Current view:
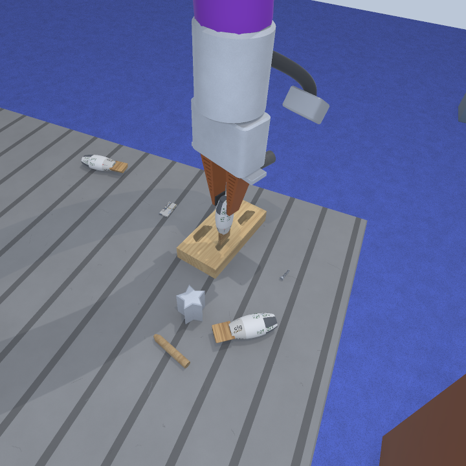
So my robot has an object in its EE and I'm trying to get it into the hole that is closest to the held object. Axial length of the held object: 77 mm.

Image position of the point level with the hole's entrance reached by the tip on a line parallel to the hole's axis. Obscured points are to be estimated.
[223, 241]

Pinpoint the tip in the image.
[223, 239]

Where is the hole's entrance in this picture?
[221, 243]

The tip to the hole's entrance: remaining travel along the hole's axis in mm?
4.6 mm

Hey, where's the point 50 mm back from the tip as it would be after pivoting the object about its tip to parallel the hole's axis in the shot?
[224, 214]

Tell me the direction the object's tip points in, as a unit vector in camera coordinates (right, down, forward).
[-0.06, 0.67, 0.74]

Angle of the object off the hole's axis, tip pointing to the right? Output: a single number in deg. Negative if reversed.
0

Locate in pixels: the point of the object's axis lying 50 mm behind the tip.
[224, 214]
